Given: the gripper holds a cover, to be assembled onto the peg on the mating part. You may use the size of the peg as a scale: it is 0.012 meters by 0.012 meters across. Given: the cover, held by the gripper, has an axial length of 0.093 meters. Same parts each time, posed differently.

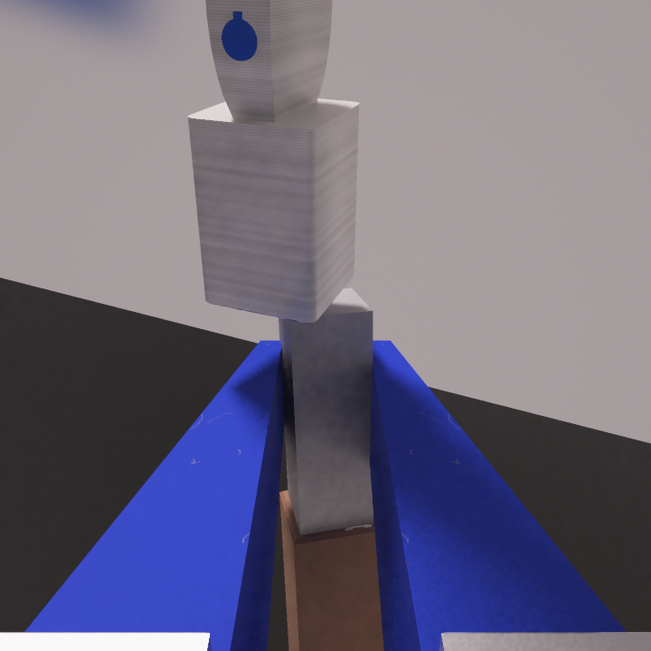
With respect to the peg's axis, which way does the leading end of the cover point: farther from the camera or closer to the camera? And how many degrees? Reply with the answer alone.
Farther, 10°

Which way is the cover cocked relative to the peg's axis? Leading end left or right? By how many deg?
Left, 1°

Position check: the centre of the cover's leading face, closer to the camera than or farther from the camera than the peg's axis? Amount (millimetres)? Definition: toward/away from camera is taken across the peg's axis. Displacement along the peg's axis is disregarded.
Closer, 4.8 mm

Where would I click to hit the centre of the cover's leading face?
[282, 288]

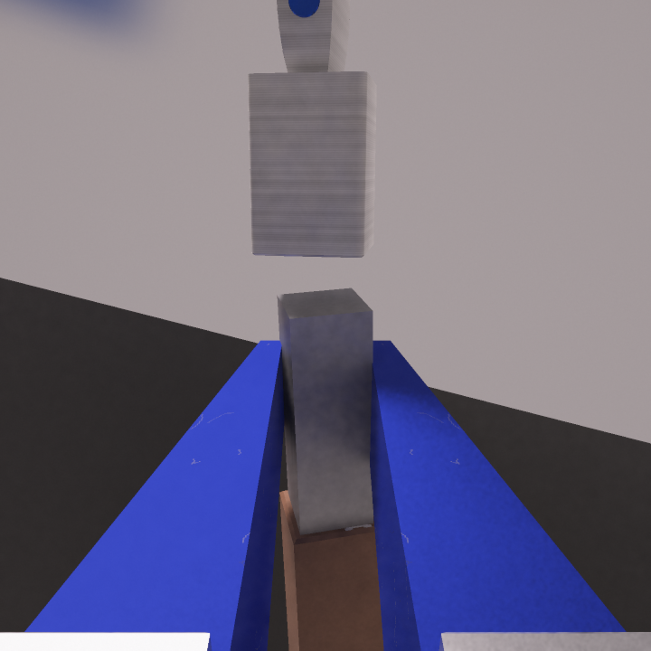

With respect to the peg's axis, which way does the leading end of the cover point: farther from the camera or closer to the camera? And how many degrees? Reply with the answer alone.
Closer, 6°

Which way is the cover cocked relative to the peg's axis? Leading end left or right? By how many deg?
Left, 2°

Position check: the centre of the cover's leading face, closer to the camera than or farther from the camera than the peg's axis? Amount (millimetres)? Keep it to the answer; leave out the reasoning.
Farther, 4.4 mm

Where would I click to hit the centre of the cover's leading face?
[316, 250]

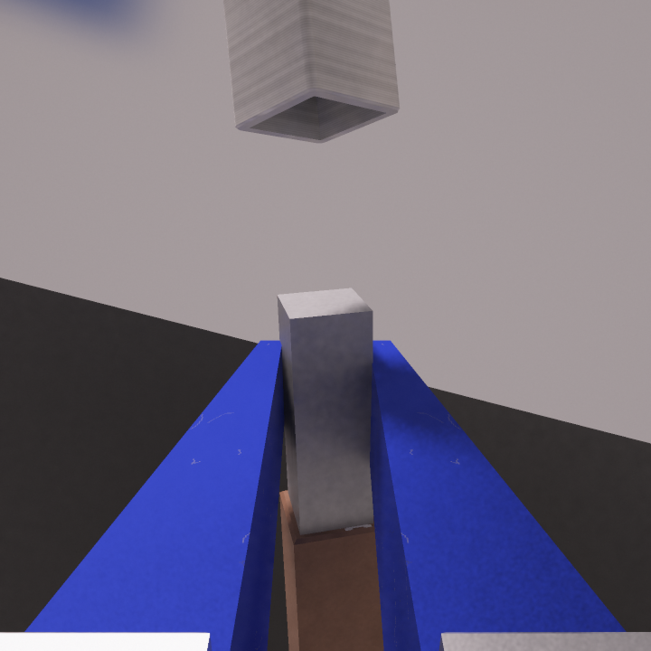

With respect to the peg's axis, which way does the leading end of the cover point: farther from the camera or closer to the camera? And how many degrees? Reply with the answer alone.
Closer, 20°

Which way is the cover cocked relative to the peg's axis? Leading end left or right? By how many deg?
Right, 4°

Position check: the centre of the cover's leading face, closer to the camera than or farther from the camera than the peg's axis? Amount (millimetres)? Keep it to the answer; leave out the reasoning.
Closer, 2.3 mm

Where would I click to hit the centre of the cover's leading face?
[317, 120]

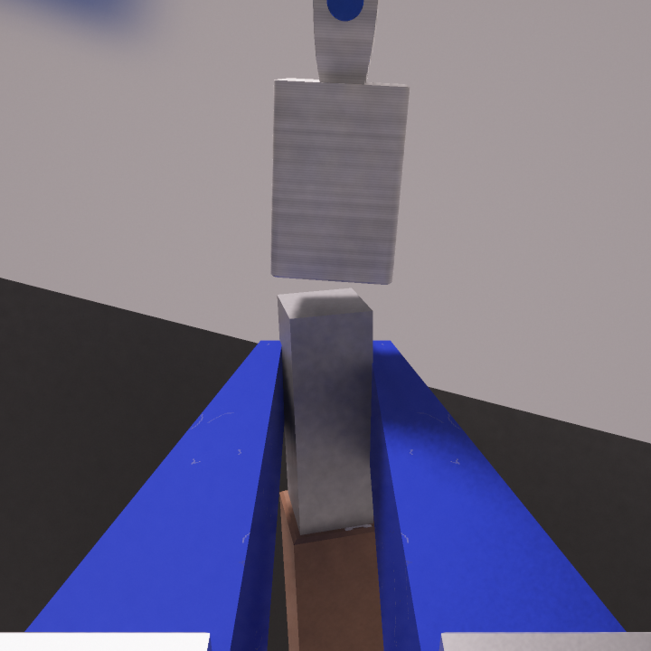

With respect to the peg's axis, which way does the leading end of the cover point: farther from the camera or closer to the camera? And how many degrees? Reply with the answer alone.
Farther, 2°

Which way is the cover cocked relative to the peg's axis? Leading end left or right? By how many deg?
Left, 4°

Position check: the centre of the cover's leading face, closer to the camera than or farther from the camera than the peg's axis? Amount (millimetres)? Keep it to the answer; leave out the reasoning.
Closer, 2.6 mm

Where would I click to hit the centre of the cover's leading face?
[334, 264]

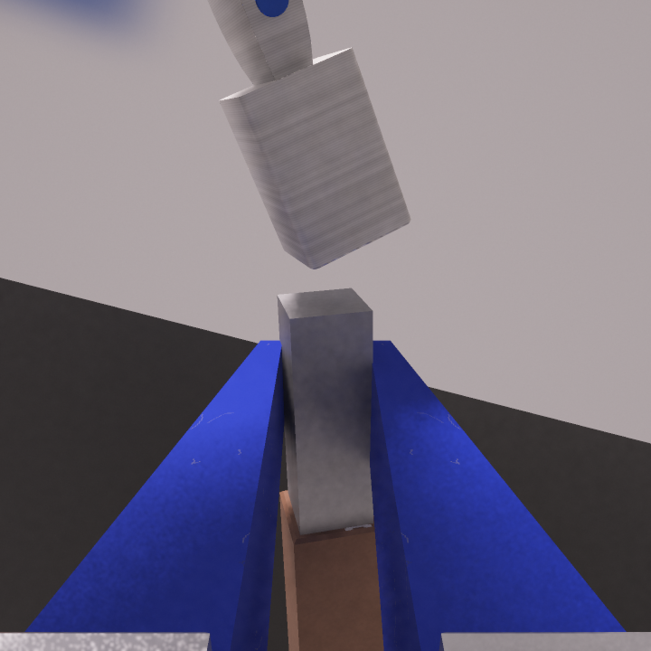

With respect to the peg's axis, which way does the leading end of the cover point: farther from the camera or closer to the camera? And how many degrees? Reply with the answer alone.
Farther, 5°

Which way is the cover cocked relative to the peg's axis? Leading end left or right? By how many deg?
Right, 20°

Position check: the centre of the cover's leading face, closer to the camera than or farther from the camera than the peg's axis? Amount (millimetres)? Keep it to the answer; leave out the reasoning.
Farther, 3.7 mm

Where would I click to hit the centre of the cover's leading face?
[344, 237]

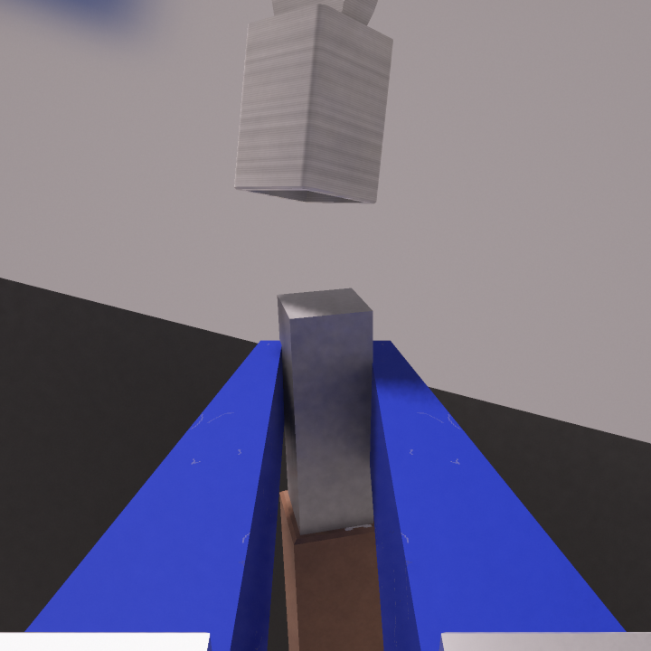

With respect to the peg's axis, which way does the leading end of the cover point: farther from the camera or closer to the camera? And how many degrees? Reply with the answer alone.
Closer, 14°

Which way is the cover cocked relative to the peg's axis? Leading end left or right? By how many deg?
Left, 8°

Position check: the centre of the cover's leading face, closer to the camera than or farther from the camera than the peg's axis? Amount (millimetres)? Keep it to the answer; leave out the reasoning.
Farther, 8.2 mm

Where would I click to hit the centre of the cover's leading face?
[305, 196]
